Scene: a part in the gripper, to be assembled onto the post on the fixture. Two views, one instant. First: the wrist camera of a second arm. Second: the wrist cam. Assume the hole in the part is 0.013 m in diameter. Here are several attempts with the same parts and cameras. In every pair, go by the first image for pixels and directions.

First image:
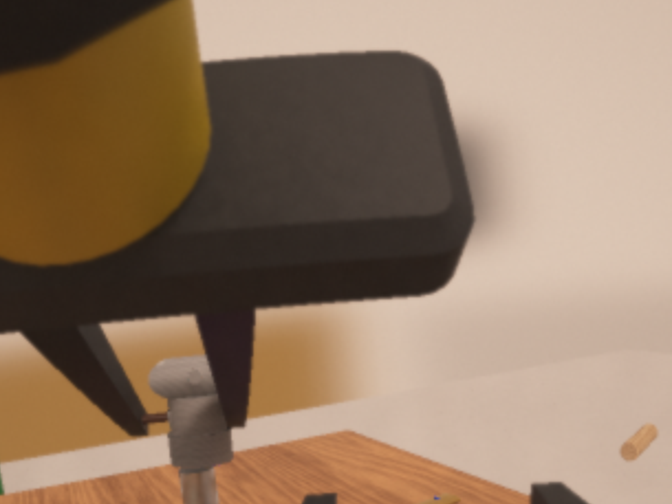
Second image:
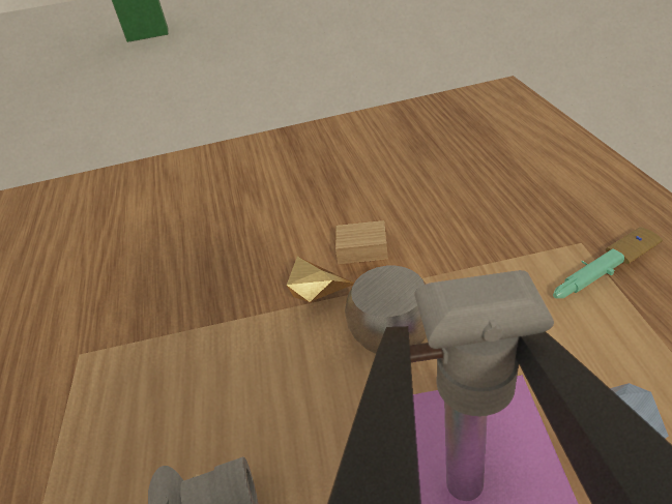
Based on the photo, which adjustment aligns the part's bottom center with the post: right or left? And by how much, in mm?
left, 2.6 mm
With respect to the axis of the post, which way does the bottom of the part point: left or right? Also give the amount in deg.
left, 2°
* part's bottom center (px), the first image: x=202, y=461
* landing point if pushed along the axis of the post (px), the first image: x=203, y=467

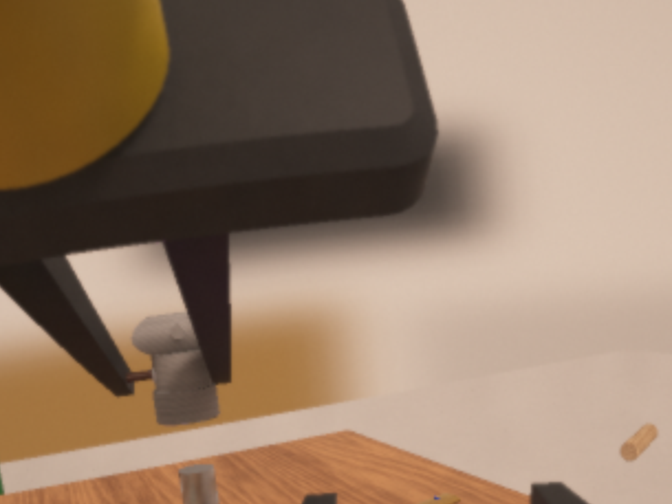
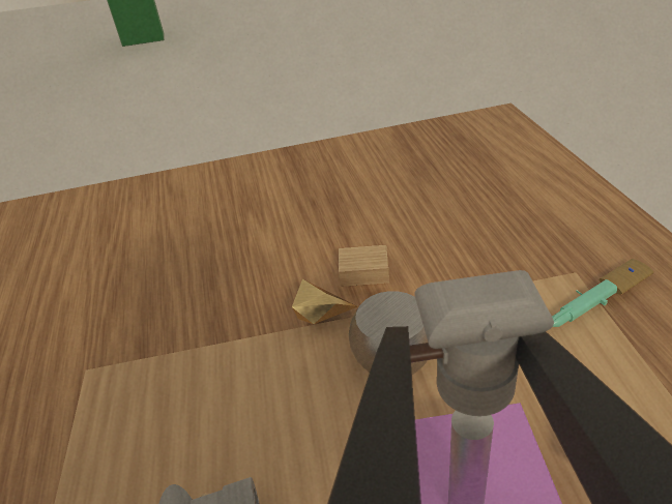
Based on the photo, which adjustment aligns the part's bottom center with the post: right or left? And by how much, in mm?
0.0 mm
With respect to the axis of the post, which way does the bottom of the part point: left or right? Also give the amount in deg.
0°
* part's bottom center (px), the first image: x=188, y=418
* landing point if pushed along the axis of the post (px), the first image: x=195, y=468

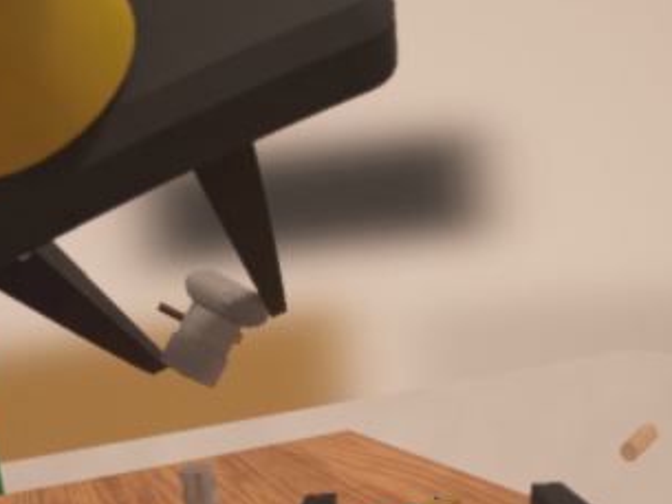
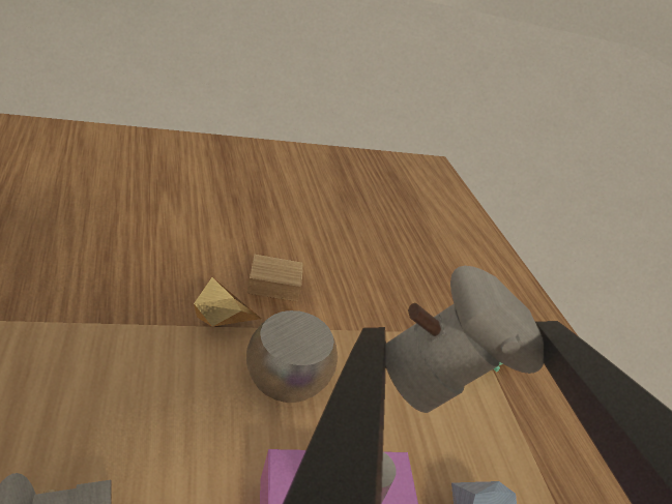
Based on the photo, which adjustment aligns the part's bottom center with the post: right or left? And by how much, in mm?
left, 1.5 mm
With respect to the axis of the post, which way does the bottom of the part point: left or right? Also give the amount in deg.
left, 35°
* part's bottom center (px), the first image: x=186, y=373
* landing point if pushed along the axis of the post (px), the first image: x=199, y=463

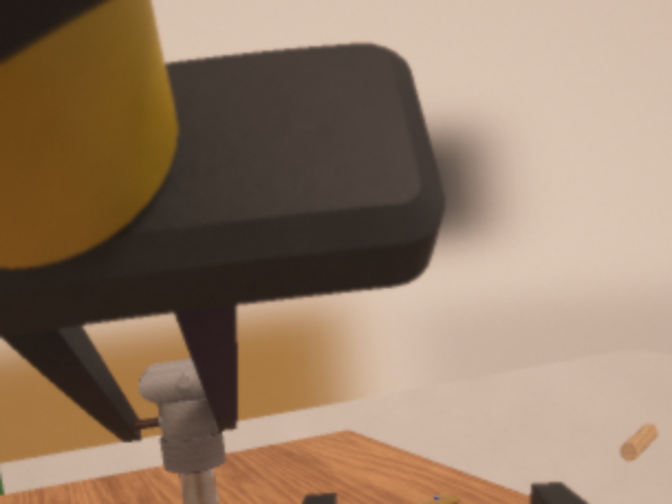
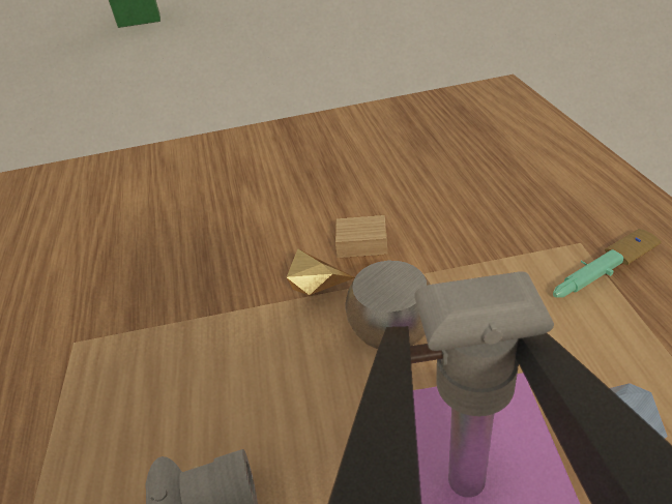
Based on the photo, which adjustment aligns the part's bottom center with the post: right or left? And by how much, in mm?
0.0 mm
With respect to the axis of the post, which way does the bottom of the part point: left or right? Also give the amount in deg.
0°
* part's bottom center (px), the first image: x=195, y=464
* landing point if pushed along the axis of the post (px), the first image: x=195, y=468

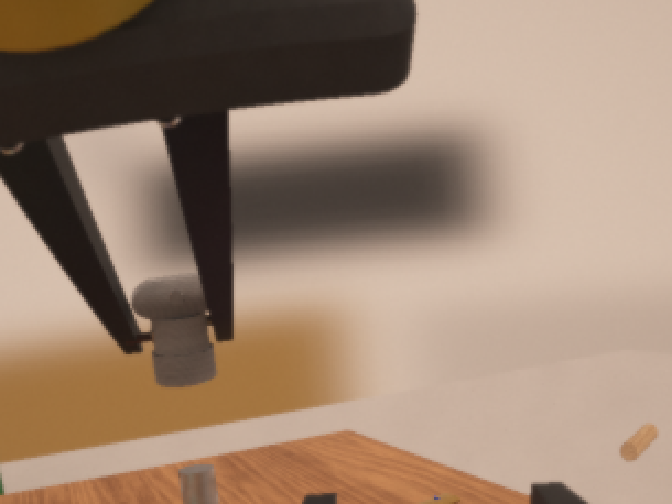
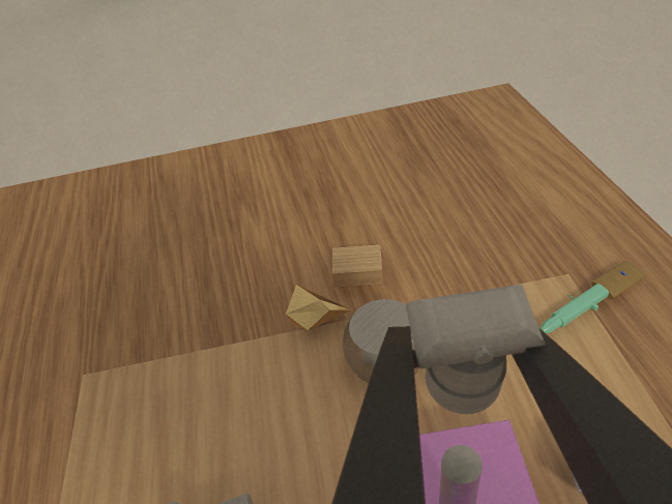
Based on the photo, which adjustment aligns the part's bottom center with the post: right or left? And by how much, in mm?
left, 1.2 mm
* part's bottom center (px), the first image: x=186, y=378
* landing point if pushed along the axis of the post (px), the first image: x=198, y=461
